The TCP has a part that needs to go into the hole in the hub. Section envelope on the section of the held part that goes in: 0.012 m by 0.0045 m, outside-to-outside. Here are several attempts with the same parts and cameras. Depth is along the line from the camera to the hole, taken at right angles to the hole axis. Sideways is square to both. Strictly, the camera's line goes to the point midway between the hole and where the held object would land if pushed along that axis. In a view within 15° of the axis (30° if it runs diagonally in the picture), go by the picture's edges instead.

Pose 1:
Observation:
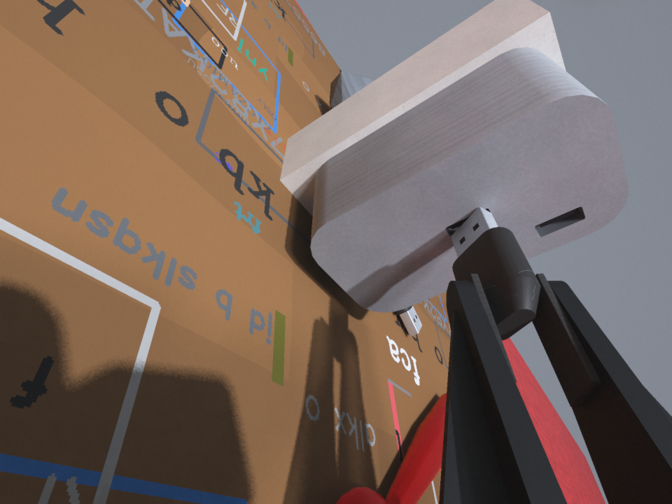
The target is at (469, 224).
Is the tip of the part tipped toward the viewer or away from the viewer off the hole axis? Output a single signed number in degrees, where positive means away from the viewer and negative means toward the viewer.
3
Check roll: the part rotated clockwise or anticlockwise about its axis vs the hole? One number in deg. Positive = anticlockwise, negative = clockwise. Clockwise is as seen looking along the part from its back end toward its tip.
26
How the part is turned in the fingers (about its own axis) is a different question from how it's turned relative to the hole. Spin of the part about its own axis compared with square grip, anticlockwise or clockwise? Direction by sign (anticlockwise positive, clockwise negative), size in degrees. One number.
-30
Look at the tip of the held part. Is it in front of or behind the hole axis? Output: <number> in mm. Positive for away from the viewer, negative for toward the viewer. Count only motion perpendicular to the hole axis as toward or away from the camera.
0.0

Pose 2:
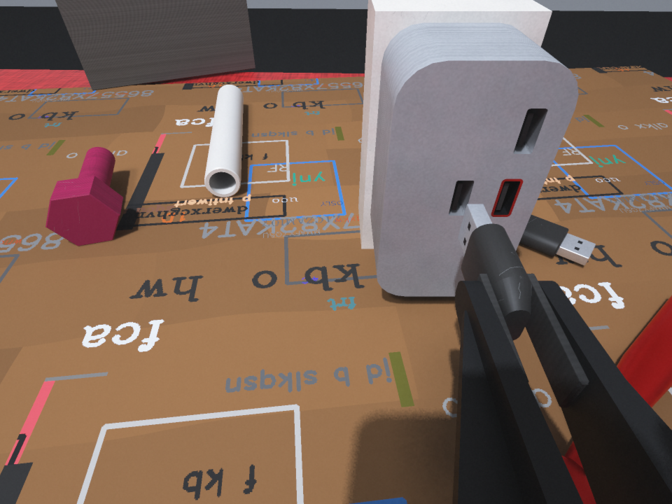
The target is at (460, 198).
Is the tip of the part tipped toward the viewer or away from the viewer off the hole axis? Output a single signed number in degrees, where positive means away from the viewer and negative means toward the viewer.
0
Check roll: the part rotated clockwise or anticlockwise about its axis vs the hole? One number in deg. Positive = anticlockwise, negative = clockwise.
0
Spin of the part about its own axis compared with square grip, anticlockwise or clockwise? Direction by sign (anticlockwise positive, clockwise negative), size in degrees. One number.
0
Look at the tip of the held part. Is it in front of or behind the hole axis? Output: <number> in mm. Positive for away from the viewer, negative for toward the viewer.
-0.3

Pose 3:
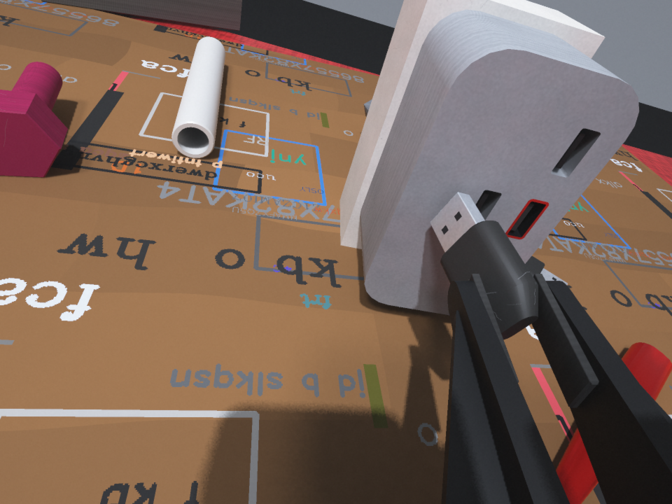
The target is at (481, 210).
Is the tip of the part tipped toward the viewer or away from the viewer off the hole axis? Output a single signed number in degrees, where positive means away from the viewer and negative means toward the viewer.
-16
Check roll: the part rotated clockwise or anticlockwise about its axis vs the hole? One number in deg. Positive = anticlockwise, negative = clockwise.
-12
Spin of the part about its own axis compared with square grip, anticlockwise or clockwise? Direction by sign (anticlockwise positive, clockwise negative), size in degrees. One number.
-27
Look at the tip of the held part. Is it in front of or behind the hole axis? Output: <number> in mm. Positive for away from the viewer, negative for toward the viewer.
-6.1

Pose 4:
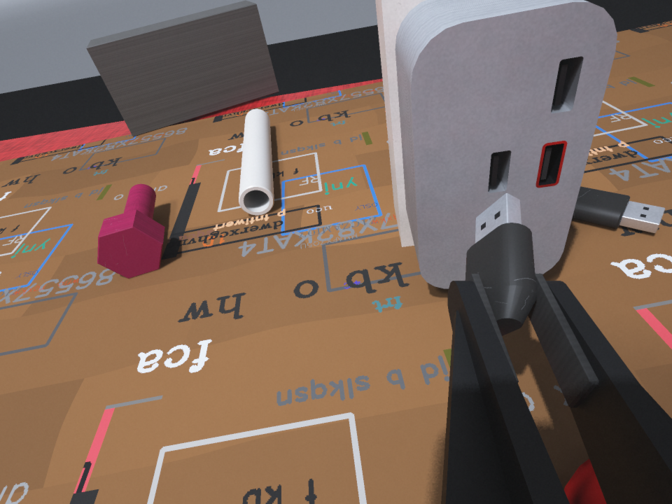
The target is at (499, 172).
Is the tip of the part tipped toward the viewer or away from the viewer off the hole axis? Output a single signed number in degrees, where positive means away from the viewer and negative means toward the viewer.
-2
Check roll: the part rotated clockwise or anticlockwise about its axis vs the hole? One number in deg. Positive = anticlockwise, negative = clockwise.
-35
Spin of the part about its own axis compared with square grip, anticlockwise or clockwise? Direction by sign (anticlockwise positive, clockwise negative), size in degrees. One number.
-23
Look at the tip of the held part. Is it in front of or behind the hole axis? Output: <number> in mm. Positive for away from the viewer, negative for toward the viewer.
3.5

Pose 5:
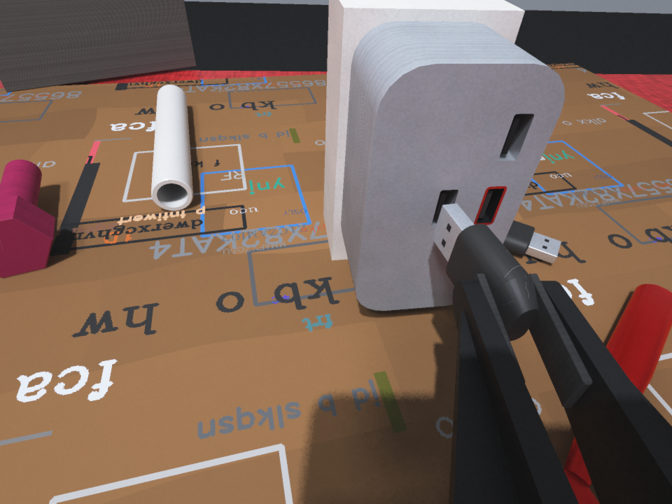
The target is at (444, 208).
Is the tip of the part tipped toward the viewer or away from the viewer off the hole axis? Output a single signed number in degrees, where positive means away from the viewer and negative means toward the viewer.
-5
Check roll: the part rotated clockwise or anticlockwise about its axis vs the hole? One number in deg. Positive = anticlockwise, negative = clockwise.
-2
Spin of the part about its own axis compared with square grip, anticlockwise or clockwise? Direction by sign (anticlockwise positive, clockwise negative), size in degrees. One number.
-4
